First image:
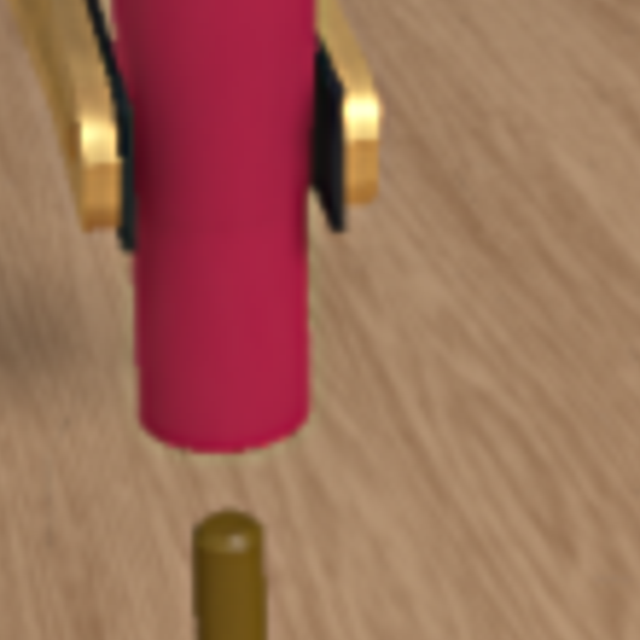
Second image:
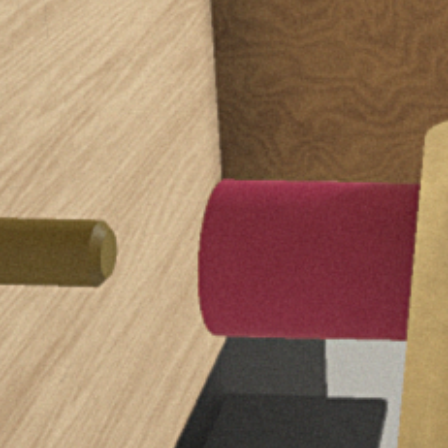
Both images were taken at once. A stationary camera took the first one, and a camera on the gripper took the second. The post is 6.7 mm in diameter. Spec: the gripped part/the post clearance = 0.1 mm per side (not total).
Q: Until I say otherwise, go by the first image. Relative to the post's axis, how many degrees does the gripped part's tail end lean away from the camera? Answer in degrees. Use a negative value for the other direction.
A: 0
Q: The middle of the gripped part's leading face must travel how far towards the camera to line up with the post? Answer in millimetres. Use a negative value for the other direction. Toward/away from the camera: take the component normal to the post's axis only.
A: 0.0
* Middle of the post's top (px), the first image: (227, 523)
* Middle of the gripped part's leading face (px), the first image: (224, 413)
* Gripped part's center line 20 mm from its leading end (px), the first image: (219, 207)
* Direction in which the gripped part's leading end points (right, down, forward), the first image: [-0.02, 0.95, 0.33]
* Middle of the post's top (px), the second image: (109, 253)
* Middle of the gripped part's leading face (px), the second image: (217, 256)
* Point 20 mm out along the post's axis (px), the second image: (306, 259)
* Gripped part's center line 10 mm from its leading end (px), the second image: (316, 259)
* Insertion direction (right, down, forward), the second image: [-1.00, -0.01, 0.07]
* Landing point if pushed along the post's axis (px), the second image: (109, 254)
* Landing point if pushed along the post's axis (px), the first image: (227, 523)
